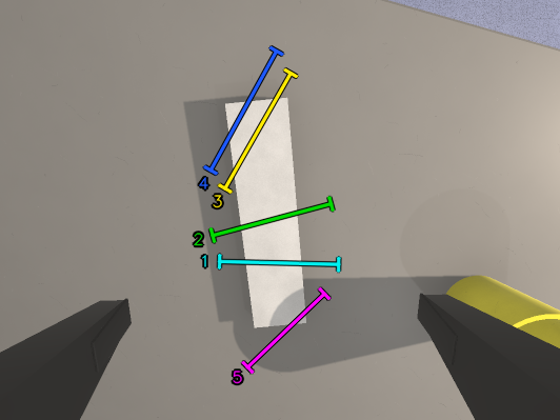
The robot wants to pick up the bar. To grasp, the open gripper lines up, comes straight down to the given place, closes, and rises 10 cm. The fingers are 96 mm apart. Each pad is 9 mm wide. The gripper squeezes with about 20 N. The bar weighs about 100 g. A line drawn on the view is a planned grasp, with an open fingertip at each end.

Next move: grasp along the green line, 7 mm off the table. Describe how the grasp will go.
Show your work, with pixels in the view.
Open fingertips: [212, 235] and [331, 203]
Way in: clear.
The fingers overlap it by 8 mm from their tips.
Width at the pads: 45 mm
Once gripped, the pads press on it about 10° from head-on.
Weight: about 100 g
Center of mass: [269, 220], 1 mm horizontally from the middle of where it's gripped
The pads can hold that.
Answer: It's held firmly, and lifts cleanly.
